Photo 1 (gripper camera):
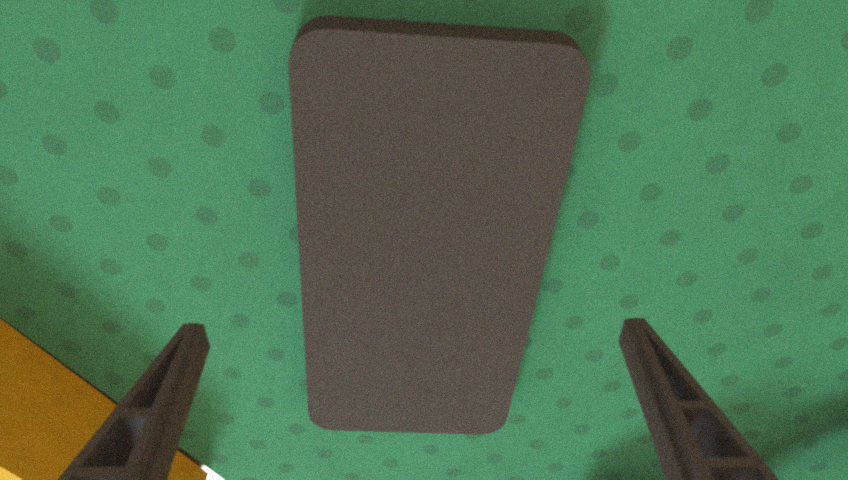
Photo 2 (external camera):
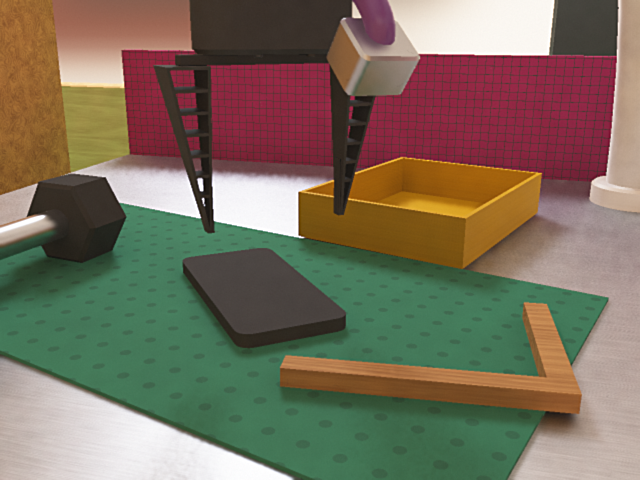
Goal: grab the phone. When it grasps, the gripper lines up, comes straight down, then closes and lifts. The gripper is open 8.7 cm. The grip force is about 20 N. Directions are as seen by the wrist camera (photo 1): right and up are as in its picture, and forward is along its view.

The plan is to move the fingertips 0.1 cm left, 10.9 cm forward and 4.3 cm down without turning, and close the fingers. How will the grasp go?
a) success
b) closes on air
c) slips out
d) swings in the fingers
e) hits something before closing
a

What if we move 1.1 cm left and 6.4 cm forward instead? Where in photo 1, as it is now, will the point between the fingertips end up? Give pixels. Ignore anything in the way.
[381, 302]

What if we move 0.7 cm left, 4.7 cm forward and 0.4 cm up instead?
[392, 294]

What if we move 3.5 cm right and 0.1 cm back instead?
[584, 333]

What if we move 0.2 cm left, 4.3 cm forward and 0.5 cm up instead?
[410, 292]

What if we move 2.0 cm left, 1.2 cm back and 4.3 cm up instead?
[309, 118]

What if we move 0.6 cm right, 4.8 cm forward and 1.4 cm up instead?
[436, 257]

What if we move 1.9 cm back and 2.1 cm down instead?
[413, 462]
